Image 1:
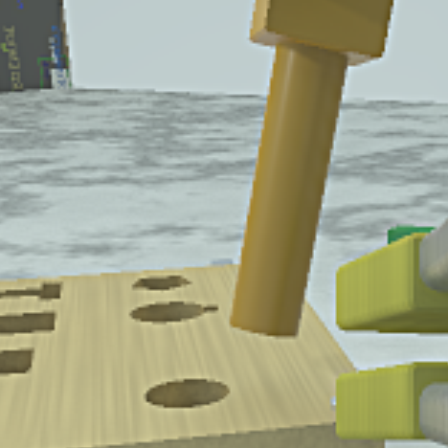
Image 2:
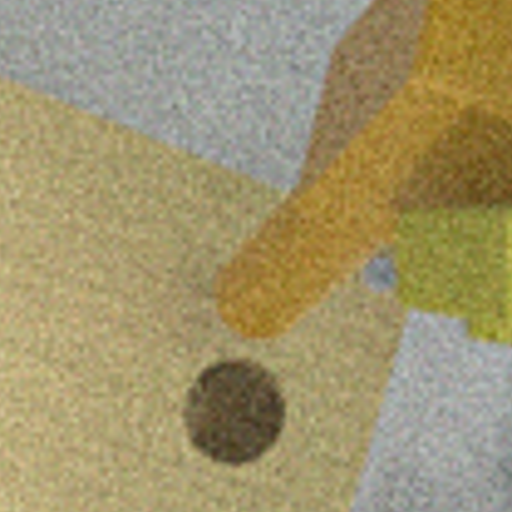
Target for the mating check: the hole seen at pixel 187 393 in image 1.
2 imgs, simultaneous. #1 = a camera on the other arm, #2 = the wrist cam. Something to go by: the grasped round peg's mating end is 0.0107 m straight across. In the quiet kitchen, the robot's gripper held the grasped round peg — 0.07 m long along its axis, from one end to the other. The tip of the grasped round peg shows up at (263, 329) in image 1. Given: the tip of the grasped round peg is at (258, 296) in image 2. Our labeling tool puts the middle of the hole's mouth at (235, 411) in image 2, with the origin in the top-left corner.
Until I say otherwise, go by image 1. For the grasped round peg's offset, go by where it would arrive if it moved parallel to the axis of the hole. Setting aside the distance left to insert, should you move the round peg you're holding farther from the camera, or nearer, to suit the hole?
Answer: Nearer
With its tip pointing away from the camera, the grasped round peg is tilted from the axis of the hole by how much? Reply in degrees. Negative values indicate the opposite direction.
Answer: -7.8
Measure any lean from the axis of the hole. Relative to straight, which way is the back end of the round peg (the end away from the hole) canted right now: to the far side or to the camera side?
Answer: Far side
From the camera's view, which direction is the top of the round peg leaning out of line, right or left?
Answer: Right
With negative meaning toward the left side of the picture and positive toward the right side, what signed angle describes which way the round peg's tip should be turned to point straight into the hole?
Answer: +13.4°
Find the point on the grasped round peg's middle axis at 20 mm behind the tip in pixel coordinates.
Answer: (286, 199)
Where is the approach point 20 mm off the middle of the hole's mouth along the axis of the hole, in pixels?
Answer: (175, 261)
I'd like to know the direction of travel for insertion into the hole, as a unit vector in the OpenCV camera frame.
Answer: [0.02, 0.93, 0.38]
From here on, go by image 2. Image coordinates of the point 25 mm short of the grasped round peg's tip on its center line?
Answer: (332, 221)
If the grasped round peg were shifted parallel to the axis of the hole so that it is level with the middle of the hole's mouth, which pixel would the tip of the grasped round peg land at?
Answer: (236, 298)
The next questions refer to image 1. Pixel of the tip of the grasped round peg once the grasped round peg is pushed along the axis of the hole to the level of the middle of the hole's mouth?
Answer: (266, 376)
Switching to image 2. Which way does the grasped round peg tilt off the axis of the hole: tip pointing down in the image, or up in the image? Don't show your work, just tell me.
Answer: down
